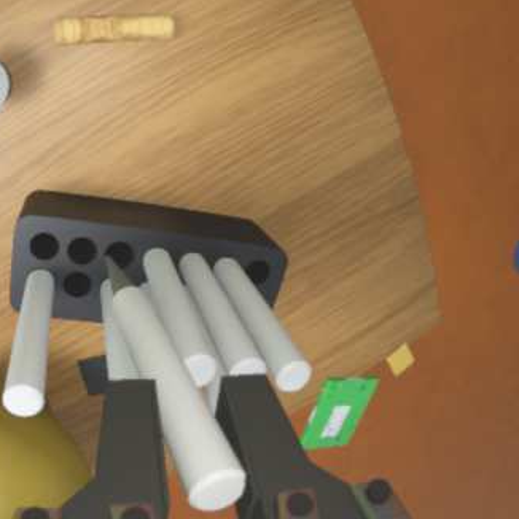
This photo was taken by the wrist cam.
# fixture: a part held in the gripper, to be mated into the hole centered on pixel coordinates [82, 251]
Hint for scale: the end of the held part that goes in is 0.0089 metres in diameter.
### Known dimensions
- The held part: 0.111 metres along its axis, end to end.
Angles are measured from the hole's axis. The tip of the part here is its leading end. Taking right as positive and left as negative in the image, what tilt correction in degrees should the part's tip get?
7°
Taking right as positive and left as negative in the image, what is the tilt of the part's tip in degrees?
-7°
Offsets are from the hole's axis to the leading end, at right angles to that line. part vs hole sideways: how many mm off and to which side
9.7 mm, right
